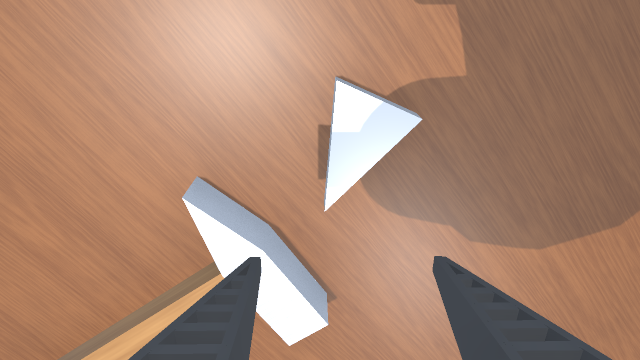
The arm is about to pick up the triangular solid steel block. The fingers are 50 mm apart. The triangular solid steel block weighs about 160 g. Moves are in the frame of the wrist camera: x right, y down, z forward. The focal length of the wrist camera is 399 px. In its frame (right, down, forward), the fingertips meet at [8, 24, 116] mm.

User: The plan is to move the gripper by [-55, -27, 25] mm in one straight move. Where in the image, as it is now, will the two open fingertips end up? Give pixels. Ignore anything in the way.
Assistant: [114, 172] and [258, 172]

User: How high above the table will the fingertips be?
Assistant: 75 mm

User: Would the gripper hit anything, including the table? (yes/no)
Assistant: no

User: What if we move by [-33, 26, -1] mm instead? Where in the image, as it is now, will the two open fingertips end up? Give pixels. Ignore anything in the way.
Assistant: [145, 354] and [319, 353]
